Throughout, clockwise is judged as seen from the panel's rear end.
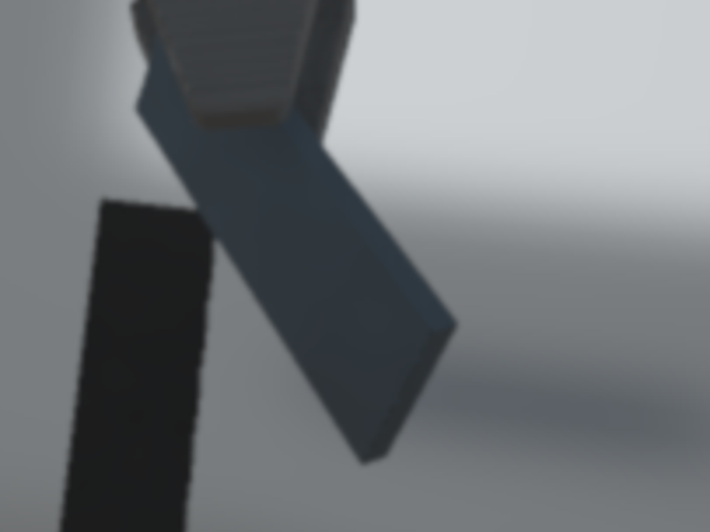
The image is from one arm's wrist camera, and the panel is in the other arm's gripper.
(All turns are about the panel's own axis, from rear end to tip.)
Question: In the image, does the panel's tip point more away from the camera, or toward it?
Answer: toward
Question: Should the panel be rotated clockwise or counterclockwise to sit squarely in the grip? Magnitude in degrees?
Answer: clockwise, 24 deg
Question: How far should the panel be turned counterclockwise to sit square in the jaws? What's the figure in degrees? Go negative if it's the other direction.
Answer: -24
